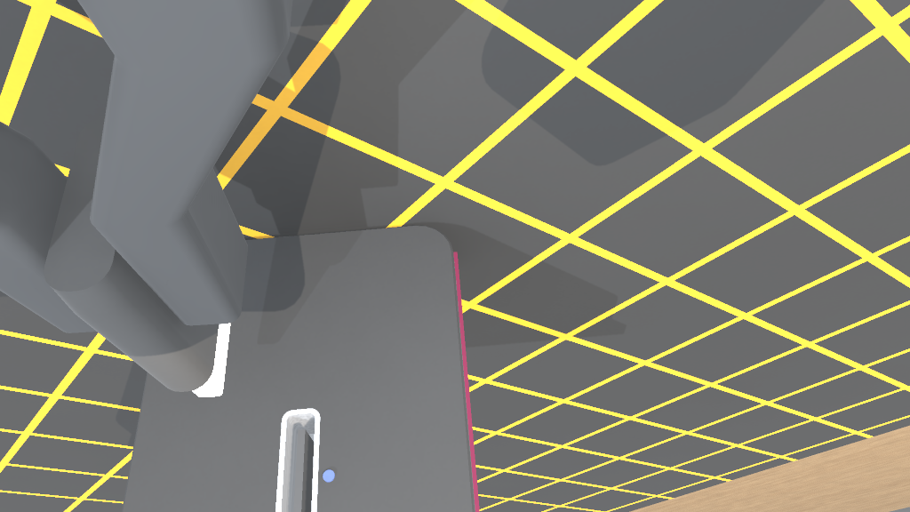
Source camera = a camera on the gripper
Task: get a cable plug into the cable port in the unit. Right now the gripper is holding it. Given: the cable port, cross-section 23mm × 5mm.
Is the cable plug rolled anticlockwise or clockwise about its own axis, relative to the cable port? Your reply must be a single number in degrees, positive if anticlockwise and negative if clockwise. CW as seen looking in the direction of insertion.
-1
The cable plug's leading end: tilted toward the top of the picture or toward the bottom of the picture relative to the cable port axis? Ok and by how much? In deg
4° up
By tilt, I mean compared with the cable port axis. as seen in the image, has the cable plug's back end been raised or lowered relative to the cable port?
it's been lowered.
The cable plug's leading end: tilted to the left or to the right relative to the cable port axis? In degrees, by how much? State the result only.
1° left
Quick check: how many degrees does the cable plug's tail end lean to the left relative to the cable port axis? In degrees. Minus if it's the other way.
-1
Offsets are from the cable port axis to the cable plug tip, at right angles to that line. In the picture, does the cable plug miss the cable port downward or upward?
It misses upward in the picture.
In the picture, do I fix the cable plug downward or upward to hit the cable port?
Fix it downward in the picture.
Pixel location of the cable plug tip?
x=217, y=336
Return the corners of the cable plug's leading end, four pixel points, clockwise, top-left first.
x=212, y=282, x=236, y=280, x=222, y=396, x=197, y=398
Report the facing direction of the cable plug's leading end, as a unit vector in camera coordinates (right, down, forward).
[0.03, 0.48, 0.88]
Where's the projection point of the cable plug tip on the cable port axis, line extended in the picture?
x=286, y=465
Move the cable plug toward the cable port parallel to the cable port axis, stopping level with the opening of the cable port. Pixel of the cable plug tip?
x=231, y=355
